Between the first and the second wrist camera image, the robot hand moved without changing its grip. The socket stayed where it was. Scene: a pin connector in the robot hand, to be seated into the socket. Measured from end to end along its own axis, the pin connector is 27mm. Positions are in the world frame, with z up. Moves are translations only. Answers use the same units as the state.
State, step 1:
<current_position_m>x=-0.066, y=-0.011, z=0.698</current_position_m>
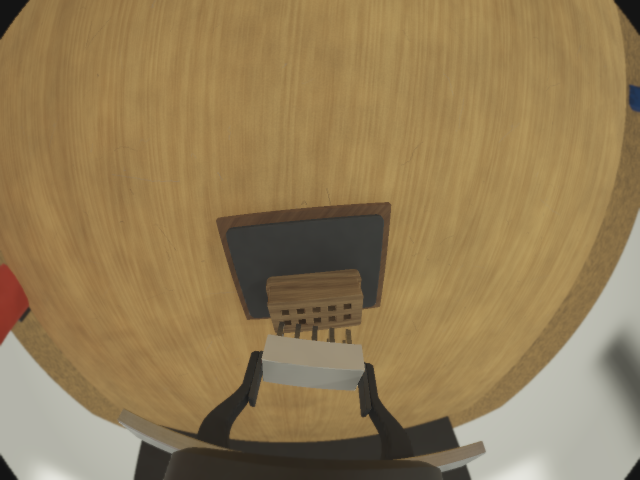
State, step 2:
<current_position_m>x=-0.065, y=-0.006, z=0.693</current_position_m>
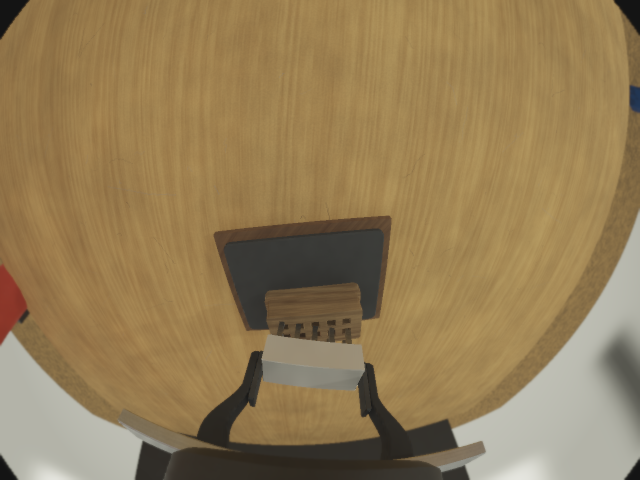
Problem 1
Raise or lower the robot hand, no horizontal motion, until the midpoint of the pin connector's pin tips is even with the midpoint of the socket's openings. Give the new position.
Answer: x=-0.065, y=-0.006, z=0.688
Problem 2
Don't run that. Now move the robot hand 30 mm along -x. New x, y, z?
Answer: x=-0.095, y=-0.006, z=0.693
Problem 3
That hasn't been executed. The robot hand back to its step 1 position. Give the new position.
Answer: x=-0.066, y=-0.011, z=0.698
